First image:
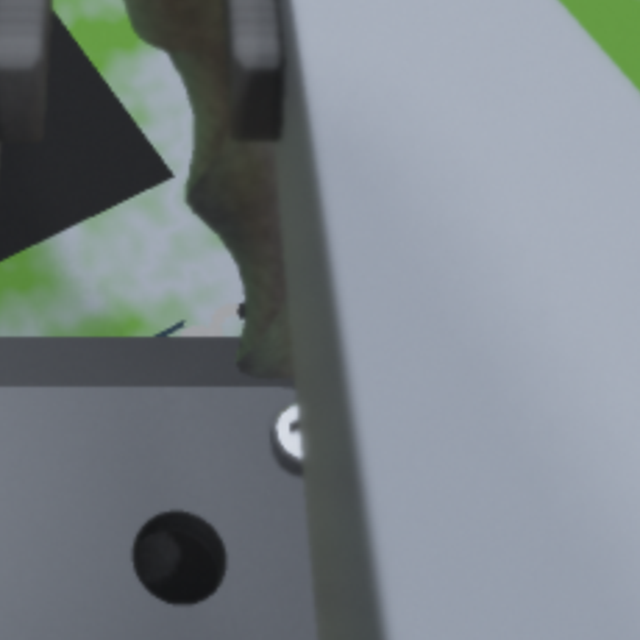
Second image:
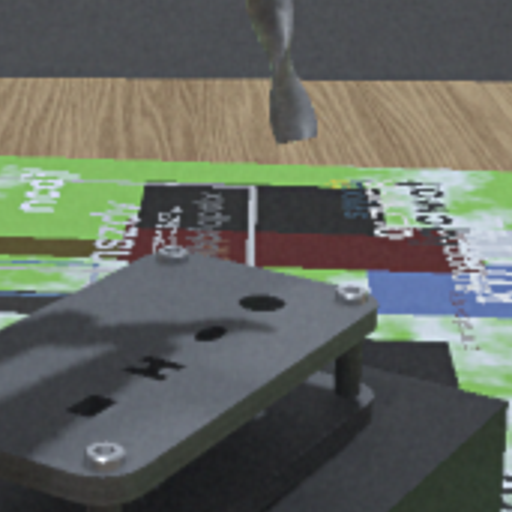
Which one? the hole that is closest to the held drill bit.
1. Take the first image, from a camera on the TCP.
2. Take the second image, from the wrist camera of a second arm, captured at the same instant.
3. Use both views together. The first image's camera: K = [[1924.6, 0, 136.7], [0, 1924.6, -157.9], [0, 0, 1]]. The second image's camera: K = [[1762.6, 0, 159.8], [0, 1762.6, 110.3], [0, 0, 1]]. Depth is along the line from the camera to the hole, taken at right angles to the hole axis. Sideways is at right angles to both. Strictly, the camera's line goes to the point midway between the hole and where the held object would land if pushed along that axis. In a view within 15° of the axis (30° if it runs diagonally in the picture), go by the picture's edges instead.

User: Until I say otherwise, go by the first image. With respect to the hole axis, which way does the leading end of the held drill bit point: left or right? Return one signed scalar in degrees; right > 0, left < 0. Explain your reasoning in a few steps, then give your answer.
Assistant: Leading end at (287, 357)
30 mm back along its center line: (219, 110)
If it were straight, that would be at (375, 145)
The difference has a component of 158.7 px left
At about 14.73 px/mm, that's 158.7 / 14.73 = 10.8 mm
Its tail end leans asin(10.8 / 30) = 21° that way, so its leading end points right
So: 21

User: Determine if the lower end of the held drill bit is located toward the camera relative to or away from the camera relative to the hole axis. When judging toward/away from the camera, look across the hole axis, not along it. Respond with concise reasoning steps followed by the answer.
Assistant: The first image: leading end at (287, 357), hole at (179, 557)
The second image: leading end at (297, 140), hole at (261, 303)
Let g be the gap along the axis, d the offset away from the first image's camera, and s the offset to the right in the first image
s ≈ 2.1 mm
In the first image it looks 17.0 mm out along the axis: 0.41 g + 0.91 d - 0.01 s = 17.0
In the second image it looks 28.7 mm out along the axis: 0.94 g + 0.2 d - 0.29 s = 28.7
Solving: g = 30.1 mm, d = 5.2 mm
So: away

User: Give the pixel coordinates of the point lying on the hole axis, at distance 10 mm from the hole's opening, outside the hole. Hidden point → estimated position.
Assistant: (198, 510)

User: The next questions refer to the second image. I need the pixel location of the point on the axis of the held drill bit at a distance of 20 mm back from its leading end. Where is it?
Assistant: (274, 30)

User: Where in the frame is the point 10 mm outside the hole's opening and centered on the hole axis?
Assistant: (263, 250)

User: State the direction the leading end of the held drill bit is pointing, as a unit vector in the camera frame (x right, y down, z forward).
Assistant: [0.20, 0.98, -0.05]

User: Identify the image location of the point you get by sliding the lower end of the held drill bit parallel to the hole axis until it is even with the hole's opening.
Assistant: (291, 302)

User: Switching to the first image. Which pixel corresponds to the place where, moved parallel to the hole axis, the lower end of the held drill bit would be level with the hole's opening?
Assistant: (221, 517)

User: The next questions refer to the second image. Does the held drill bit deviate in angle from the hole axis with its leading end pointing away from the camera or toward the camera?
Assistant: toward
